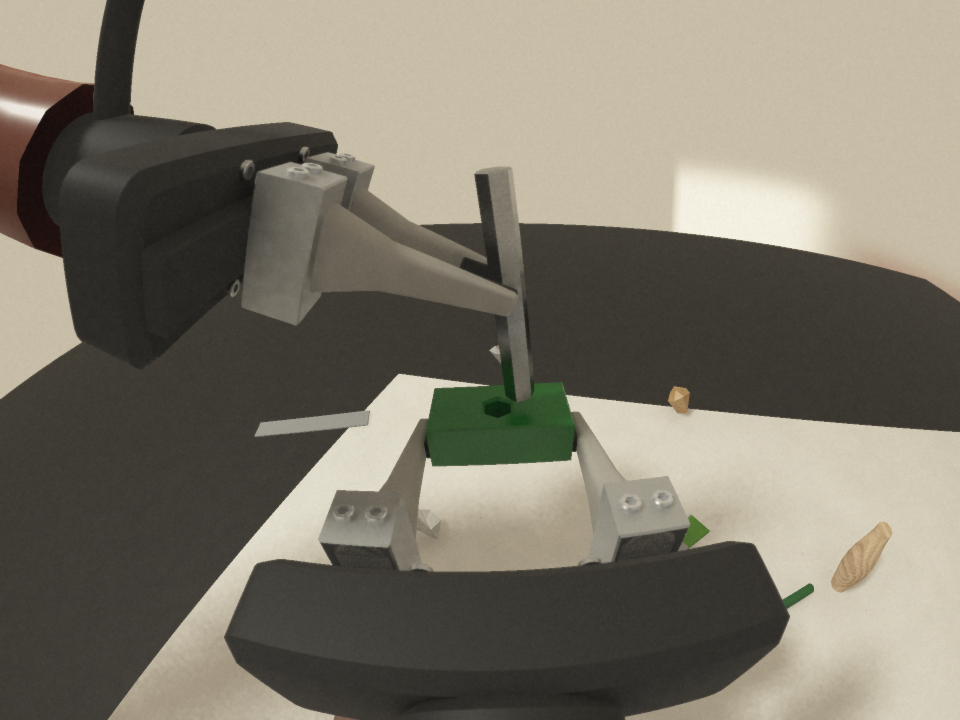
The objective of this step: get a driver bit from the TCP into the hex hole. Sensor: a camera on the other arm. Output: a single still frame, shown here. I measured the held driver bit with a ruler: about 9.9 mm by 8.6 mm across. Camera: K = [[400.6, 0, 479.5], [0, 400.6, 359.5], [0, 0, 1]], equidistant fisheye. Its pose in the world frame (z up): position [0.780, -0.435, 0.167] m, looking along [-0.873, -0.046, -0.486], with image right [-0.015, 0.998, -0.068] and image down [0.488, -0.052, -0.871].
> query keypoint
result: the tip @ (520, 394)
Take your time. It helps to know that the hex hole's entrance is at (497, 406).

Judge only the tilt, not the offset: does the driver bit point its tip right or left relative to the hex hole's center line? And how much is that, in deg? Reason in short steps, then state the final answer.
Tip at (520, 394)
50 mm back along its center line: (503, 246)
If it were straight, that would be at (516, 242)
The difference has a component of 13.9 px left
At about 3.7 px/mm, that's 13.9 / 3.7 = 3.8 mm
Its tail end leans asin(3.8 / 50) = 4° that way, so its tip points right
So: right, 4°
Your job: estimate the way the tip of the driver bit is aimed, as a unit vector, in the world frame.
[-0.07, 0.07, -0.99]
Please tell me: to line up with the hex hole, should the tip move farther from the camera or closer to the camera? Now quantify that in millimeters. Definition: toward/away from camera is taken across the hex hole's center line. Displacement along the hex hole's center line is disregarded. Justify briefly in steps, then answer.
Tip at (520, 394), hex hole at (497, 406)
Gap along the axis ≈ 5.0 mm
Pushed straight in, it lands at (520, 406)
Its miss has a component of 0.4 px closer to the camera
Scale that way ≈ 1.75 px/mm
Offset = 0.4 / 1.75 = 0.2 mm
So: farther, 0.2 mm
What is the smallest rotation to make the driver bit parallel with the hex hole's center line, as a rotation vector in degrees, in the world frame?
[-4, -4, 0]
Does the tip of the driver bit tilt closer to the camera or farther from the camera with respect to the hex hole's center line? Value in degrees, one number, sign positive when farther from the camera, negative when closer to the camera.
4
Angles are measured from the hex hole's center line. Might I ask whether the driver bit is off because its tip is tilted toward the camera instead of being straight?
No
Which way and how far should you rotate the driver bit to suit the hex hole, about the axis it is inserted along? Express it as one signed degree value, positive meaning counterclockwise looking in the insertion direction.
+17°
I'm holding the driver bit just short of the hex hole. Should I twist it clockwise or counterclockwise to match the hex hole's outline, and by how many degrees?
Counterclockwise, 17 degrees.
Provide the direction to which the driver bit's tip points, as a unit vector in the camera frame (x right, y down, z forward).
[0.14, 0.83, 0.54]
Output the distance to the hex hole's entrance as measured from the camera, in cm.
13.5 cm
